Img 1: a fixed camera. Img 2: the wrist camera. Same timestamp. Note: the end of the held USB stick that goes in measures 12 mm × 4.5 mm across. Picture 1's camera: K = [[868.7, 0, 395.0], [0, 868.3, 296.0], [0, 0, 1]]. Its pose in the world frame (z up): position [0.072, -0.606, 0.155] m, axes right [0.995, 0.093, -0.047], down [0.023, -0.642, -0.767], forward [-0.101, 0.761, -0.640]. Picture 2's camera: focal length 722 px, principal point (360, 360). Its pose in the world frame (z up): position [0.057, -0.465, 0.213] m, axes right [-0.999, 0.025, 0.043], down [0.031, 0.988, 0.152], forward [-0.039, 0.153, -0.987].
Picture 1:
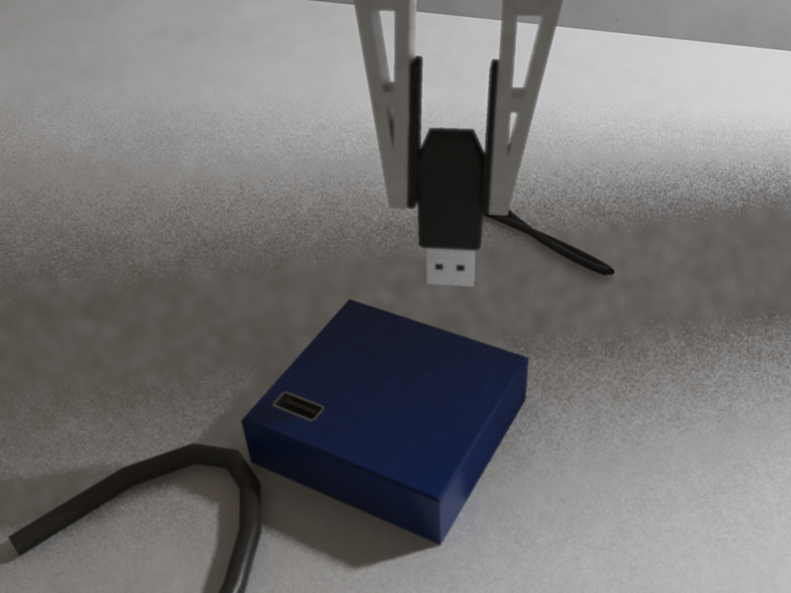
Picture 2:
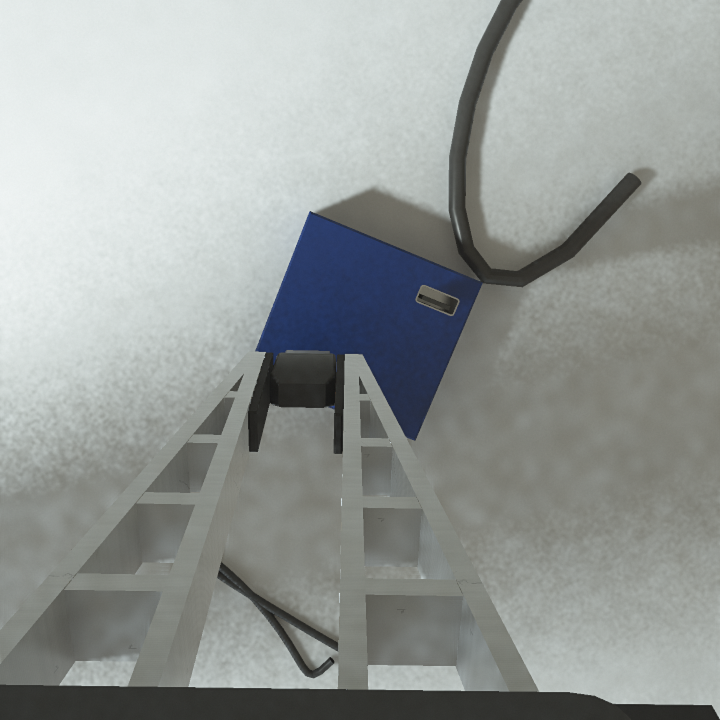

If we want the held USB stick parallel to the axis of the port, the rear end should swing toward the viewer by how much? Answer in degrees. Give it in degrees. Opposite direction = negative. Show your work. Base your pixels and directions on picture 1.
If it were straight, the held USB stick would be seen about 51° from end-on
It's seen about 54° from end-on
Its rear end leans 54 - 51 = 3° away from the viewer, so its tip points toward the viewer
Answer: 3

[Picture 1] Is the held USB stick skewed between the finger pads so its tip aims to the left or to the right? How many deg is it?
1° right

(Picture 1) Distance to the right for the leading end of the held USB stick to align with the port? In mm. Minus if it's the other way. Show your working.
Tip at (450, 280), port at (298, 406)
Gap along the axis ≈ 35.1 mm
Pushed straight in, it lands at (451, 379)
Its miss has a component of 154.9 px to the right
Scale that way ≈ 3.64 px/mm
Offset = 154.9 / 3.64 = 42.6 mm
Answer: -42.6

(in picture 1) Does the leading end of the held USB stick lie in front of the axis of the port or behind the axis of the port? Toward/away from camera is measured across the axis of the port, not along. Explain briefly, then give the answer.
Tip at (450, 280), port at (298, 406)
Gap along the axis ≈ 35.1 mm
Pushed straight in, it lands at (451, 379)
Its miss has a component of 13.0 px away from the viewer
Scale that way ≈ 2.63 px/mm
Offset = 13.0 / 2.63 = 4.9 mm
Answer: Behind

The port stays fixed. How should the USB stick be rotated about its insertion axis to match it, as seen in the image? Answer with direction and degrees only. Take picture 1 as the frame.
clockwise 21 degrees

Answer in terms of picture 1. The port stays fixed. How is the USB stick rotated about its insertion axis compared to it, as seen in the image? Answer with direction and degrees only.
counterclockwise 21 degrees

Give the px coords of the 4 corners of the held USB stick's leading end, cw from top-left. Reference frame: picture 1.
(428, 274), (475, 276), (473, 287), (425, 284)

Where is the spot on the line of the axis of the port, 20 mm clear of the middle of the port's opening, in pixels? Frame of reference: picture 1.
(289, 352)

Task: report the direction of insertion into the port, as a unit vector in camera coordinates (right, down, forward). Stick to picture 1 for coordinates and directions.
[0.05, 0.77, 0.64]

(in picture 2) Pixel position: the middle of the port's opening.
(437, 300)

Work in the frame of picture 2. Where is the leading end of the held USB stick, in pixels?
(307, 358)

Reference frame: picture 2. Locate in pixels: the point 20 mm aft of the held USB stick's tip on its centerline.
(305, 374)

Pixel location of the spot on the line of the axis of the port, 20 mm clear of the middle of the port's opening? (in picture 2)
(447, 305)

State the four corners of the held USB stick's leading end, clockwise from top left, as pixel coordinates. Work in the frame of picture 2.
(285, 349), (329, 350), (329, 366), (285, 366)

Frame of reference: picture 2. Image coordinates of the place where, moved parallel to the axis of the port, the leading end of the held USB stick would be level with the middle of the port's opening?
(310, 342)

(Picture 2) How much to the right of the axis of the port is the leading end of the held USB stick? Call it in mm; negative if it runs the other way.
-40.7
